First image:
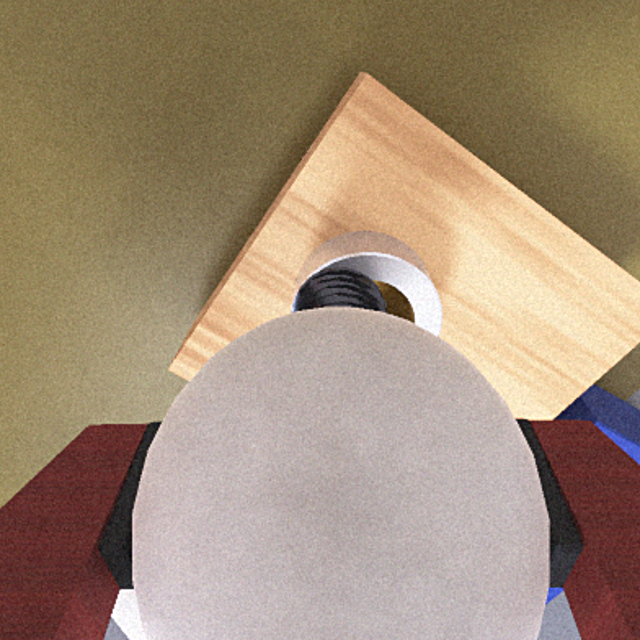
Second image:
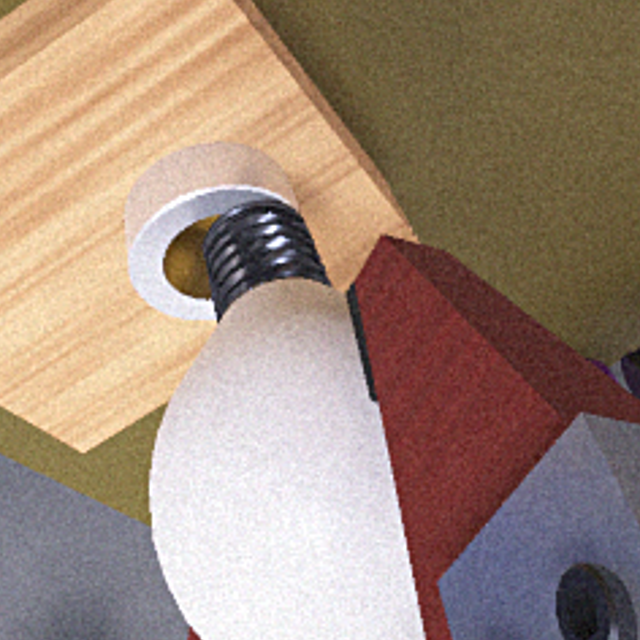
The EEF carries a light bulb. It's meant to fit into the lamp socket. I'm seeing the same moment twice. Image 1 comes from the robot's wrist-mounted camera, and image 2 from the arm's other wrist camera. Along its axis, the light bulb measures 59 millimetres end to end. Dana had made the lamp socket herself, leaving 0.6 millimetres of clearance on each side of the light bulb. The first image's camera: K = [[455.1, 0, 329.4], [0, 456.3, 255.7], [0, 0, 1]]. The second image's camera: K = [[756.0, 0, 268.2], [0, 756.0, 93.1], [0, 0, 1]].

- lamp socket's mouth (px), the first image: (366, 324)
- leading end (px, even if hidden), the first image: (339, 306)
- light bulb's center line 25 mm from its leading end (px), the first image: (339, 401)
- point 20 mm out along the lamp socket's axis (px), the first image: (375, 396)
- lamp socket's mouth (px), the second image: (221, 258)
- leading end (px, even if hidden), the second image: (255, 239)
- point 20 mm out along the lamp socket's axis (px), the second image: (246, 364)
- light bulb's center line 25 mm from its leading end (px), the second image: (295, 372)
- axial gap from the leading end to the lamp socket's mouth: 0.03 cm
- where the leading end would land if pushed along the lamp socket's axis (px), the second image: (255, 238)
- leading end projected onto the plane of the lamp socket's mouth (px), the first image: (339, 306)

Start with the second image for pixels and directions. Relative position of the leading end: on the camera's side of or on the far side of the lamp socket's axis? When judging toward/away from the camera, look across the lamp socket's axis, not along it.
camera's side

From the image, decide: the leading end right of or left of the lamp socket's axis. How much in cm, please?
0.58 cm right

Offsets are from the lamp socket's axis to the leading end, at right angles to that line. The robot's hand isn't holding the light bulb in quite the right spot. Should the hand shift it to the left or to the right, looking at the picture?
It should shift it to the left.

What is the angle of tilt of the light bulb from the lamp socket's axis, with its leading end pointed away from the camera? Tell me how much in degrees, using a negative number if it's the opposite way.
1

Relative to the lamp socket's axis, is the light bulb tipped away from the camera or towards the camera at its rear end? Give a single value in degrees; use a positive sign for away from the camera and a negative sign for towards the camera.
-1

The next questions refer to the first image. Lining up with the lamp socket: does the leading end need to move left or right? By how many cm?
0.46 cm right

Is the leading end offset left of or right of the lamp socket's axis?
left
